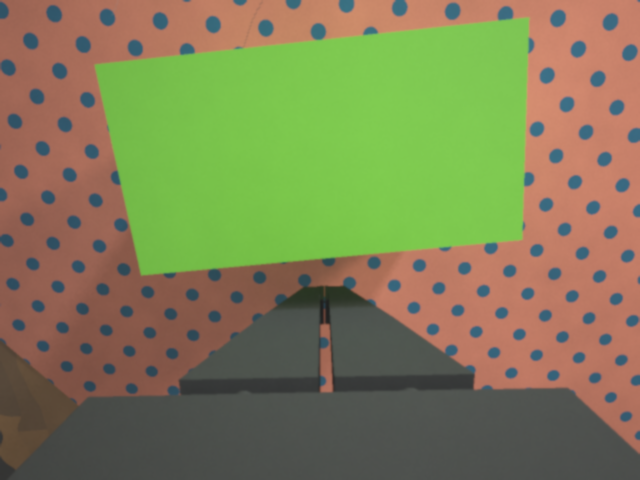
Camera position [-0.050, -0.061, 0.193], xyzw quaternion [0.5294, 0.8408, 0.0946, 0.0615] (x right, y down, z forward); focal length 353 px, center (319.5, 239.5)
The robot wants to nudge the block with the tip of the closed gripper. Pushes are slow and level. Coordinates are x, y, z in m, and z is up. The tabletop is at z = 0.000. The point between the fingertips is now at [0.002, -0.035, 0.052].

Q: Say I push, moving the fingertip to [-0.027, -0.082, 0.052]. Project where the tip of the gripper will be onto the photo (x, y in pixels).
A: [247, 186]

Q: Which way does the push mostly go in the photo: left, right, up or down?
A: up

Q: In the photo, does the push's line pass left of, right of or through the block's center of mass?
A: Left of it

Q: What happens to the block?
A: It slides, and turns clockwise by about 20° (seen from above).
